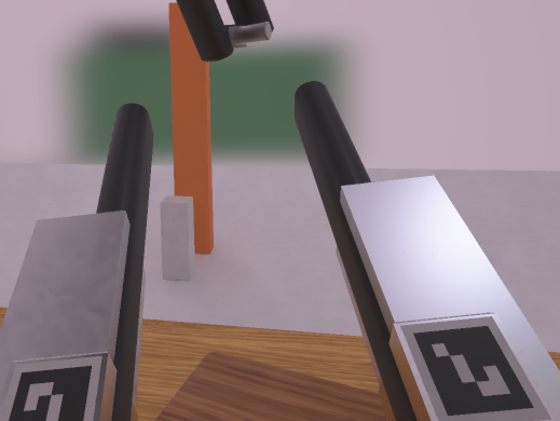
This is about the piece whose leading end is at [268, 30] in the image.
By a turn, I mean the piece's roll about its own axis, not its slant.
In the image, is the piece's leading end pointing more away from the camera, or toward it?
Toward
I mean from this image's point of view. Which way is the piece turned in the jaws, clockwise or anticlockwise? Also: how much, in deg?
19.1 degrees clockwise
